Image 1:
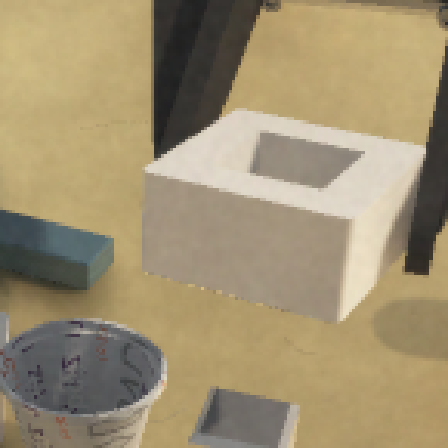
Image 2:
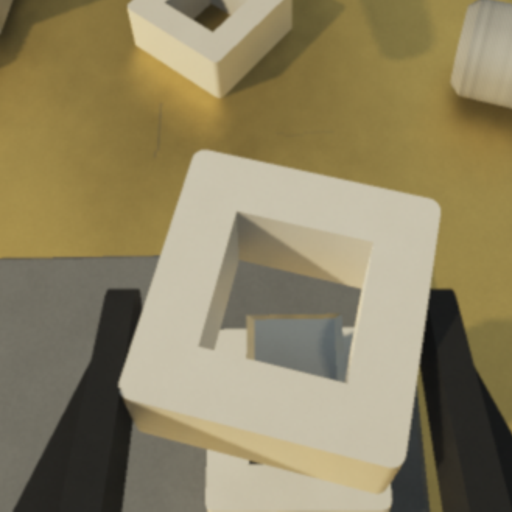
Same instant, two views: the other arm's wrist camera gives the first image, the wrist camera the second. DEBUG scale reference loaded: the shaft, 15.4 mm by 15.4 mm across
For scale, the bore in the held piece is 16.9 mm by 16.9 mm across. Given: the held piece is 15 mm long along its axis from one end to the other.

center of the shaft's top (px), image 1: (246,417)
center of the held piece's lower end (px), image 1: (279,257)
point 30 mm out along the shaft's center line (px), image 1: (267,252)
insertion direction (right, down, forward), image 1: [-0.05, 0.76, 0.65]
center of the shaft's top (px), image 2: (295,358)
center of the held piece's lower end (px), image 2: (285,335)
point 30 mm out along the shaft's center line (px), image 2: (293,273)
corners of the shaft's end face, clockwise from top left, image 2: (254,319), (334,318), (338,399), (254,400)
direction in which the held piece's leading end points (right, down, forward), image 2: [0.00, 0.58, 0.81]
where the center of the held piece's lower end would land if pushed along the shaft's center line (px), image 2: (288,401)
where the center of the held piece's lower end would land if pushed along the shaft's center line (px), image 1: (260,396)

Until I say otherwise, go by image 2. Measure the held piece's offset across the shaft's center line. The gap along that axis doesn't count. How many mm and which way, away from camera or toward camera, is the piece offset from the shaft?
6.6 mm toward the camera.

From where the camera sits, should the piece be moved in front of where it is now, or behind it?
behind

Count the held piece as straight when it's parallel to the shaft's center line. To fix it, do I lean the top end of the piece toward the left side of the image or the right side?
Left side

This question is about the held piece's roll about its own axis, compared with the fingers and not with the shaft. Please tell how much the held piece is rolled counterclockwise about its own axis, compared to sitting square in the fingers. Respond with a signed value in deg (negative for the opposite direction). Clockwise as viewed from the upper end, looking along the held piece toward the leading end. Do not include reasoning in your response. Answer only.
-14

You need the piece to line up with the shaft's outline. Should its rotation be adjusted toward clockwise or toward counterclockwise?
It should be adjusted toward counterclockwise.

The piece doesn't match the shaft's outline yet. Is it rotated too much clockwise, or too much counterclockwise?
It's rotated too much clockwise.

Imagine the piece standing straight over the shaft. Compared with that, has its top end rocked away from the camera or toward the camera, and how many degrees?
Toward the camera, 4 degrees.

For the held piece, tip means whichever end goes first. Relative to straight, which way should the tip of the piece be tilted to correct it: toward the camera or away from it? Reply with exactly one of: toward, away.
toward
